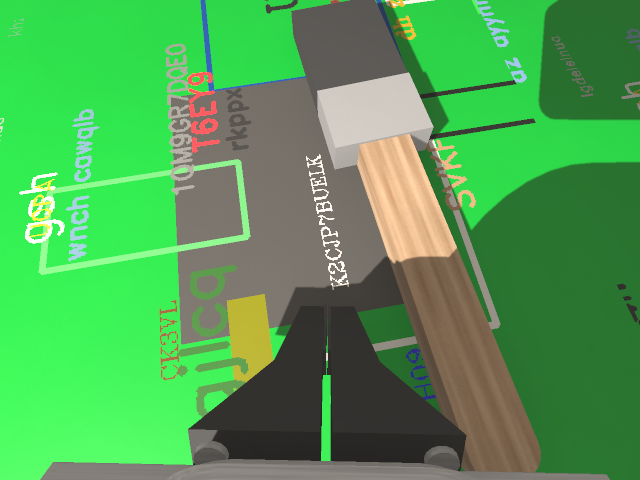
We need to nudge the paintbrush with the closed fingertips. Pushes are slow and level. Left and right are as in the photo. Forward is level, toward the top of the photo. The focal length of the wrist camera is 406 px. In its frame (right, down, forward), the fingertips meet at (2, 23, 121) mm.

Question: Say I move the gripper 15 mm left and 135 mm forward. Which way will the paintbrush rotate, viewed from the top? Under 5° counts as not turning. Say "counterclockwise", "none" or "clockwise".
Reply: none

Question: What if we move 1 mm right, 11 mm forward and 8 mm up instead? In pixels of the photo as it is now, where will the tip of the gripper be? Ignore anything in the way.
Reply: (332, 273)
